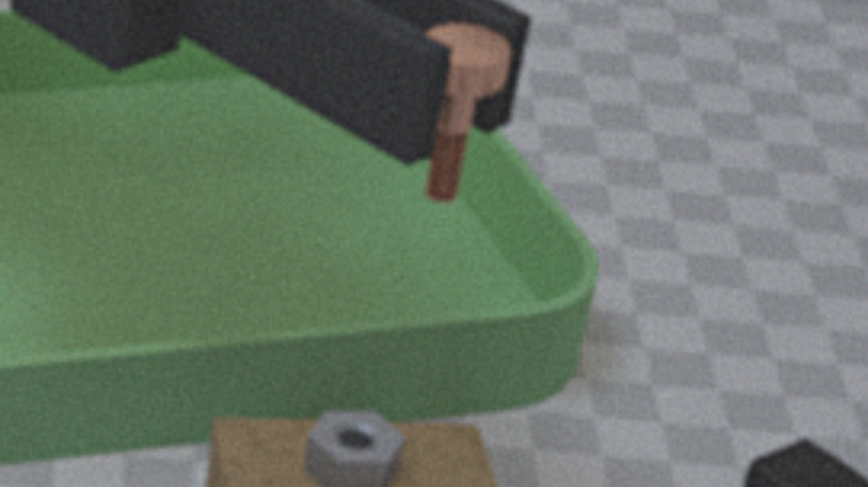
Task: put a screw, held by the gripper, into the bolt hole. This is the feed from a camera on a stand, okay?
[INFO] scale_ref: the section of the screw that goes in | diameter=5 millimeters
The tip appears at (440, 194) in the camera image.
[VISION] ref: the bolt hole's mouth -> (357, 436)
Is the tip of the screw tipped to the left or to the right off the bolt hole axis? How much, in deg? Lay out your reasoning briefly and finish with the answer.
Tip at (440, 194)
20 mm back along its center line: (462, 72)
If it were straight, that would be at (464, 71)
The difference has a component of 1.7 px to the left
At about 7.24 px/mm, that's 1.7 / 7.24 = 0.2 mm
Its rear end leans asin(0.2 / 20) = 1° that way, so its tip points to the right
Answer: Right, 1°

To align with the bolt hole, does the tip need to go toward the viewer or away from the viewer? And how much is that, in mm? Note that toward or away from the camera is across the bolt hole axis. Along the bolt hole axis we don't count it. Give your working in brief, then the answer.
Tip at (440, 194), bolt hole at (357, 436)
Gap along the axis ≈ 37.5 mm
Pushed straight in, it lands at (400, 405)
Its miss has a component of 37.3 px away from the viewer
Scale that way ≈ 3.74 px/mm
Offset = 37.3 / 3.74 = 10.0 mm
Answer: Toward, 10.0 mm

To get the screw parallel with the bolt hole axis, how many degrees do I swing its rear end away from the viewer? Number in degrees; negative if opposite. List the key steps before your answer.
Tip at (440, 194)
20 mm back along its center line: (462, 72)
If it were straight, that would be at (464, 71)
The difference has a component of 1.8 px toward the viewer
At about 3.31 px/mm, that's 1.8 / 3.31 = 0.5 mm
Its rear end leans asin(0.5 / 20) = 1° that way, so its tip points away from the viewer
Answer: 1

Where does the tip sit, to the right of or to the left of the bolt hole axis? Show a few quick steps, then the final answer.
Tip at (440, 194), bolt hole at (357, 436)
Gap along the axis ≈ 37.5 mm
Pushed straight in, it lands at (400, 405)
Its miss has a component of 37.3 px to the right
Scale that way ≈ 6.62 px/mm
Offset = 37.3 / 6.62 = 5.6 mm
Answer: Right

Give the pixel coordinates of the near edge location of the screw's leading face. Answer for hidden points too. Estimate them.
(439, 203)

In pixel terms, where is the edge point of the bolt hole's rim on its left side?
(338, 433)

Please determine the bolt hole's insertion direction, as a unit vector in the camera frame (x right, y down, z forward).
[-0.05, 0.78, 0.62]

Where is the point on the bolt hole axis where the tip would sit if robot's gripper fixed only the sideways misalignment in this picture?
(395, 223)
